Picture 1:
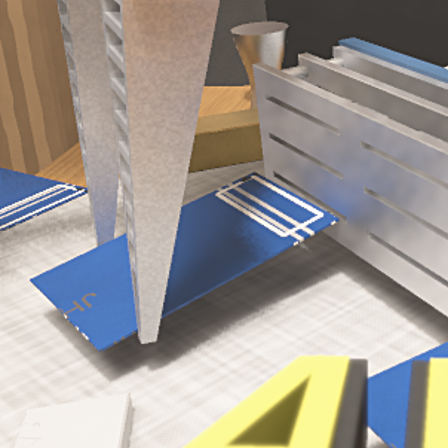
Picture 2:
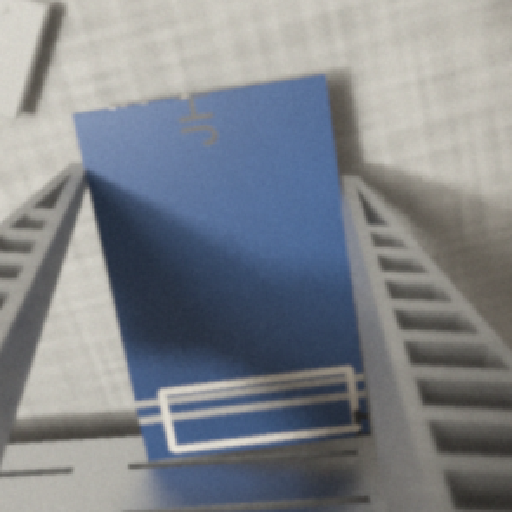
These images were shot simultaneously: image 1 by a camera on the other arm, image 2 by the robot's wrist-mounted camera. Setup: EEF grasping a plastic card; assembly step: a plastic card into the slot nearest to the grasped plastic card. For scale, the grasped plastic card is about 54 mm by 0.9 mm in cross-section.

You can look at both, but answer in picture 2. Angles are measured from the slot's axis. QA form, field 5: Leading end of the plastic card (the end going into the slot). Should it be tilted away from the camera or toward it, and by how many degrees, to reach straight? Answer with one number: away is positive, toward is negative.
8°

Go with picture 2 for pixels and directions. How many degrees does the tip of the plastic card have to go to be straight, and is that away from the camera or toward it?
8°, away from the camera

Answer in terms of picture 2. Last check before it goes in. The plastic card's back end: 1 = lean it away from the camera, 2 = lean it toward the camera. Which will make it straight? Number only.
2

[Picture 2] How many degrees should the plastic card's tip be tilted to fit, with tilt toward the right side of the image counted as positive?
-6°

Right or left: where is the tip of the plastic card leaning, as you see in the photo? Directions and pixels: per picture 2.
right

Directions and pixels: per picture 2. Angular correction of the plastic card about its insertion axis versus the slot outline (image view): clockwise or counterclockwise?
counterclockwise

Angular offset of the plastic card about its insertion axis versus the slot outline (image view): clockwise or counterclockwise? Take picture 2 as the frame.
clockwise

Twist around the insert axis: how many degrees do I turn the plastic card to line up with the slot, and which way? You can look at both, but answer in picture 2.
3°, counterclockwise

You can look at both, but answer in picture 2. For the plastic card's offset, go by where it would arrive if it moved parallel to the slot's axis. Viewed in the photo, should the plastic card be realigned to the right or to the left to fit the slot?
Left

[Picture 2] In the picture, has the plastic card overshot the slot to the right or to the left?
It has overshot to the right.

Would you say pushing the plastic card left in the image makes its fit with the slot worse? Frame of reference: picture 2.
No
